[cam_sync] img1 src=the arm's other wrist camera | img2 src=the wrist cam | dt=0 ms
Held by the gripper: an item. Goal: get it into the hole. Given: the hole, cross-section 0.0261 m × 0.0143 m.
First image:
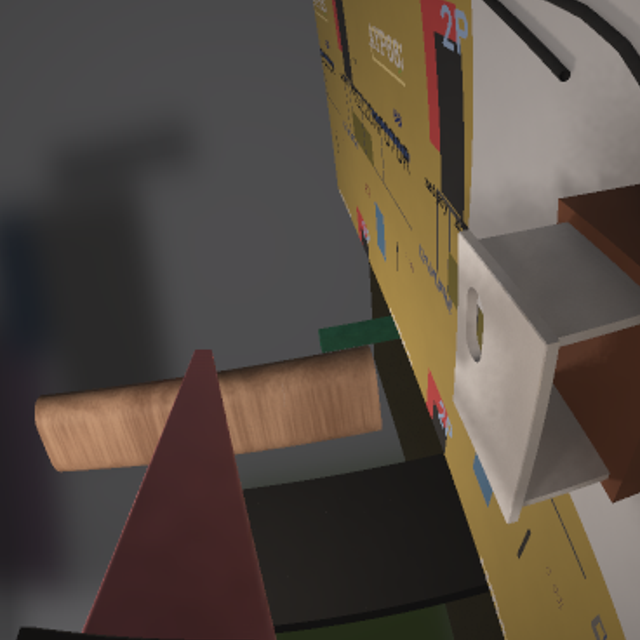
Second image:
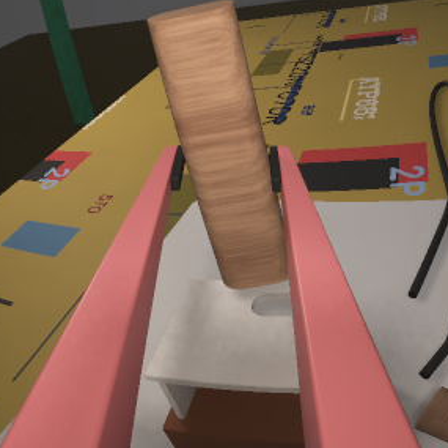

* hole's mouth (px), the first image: (474, 325)
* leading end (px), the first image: (374, 388)
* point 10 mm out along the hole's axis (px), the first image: (444, 331)
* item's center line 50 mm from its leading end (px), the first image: (197, 417)
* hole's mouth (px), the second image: (281, 304)
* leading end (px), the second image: (258, 273)
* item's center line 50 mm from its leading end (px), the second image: (225, 153)
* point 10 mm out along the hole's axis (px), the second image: (277, 288)
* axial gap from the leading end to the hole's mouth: 3.67 cm
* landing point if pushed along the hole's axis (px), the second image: (275, 338)
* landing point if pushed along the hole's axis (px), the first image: (497, 361)

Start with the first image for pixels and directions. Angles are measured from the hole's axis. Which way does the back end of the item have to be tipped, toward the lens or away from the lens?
Toward the lens

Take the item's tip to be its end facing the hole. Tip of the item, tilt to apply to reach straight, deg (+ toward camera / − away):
-2°

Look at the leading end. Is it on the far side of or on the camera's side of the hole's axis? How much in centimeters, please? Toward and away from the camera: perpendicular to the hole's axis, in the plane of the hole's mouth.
camera's side, 1.51 cm

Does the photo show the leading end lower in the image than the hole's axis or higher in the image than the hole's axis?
lower

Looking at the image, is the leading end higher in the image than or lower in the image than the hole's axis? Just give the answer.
lower

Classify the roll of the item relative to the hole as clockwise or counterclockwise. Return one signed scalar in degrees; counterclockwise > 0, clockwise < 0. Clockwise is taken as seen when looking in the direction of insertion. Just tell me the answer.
13

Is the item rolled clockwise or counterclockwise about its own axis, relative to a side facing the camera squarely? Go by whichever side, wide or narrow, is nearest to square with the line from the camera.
clockwise

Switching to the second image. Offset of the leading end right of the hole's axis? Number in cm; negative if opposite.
-0.56

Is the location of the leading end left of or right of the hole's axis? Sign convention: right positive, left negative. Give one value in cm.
-0.56

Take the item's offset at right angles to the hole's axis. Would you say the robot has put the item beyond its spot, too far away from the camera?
No

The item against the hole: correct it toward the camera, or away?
away
